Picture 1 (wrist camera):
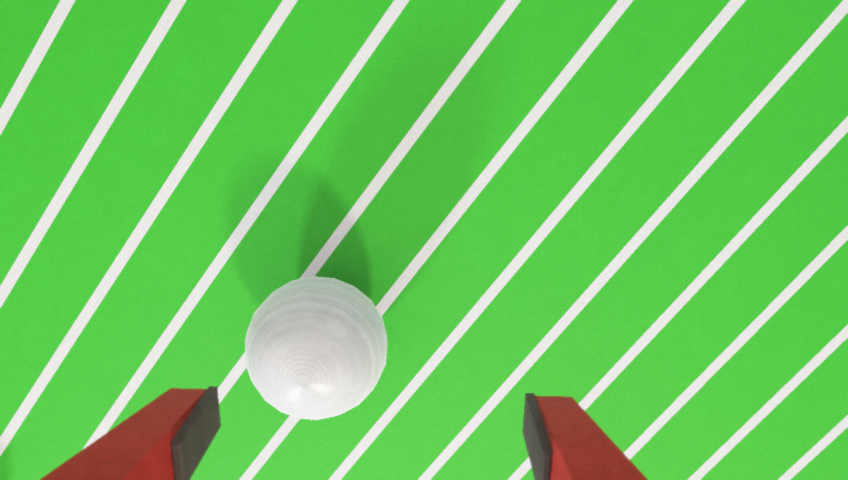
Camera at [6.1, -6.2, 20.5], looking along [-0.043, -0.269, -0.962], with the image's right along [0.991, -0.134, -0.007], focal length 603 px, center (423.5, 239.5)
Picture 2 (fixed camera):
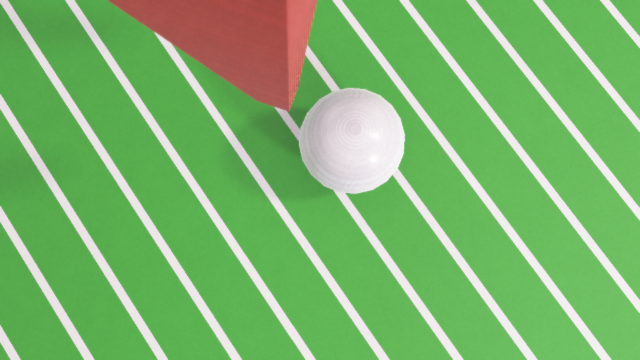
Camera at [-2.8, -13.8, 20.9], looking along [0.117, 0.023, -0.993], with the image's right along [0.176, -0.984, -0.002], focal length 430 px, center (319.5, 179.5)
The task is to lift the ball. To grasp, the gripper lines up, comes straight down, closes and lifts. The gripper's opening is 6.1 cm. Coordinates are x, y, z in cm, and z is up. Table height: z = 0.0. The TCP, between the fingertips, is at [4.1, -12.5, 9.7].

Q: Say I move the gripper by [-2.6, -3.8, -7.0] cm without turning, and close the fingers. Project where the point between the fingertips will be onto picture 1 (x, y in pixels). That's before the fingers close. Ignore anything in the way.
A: [332, 404]

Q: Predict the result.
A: A finger catches its edge, and pushes it aside.
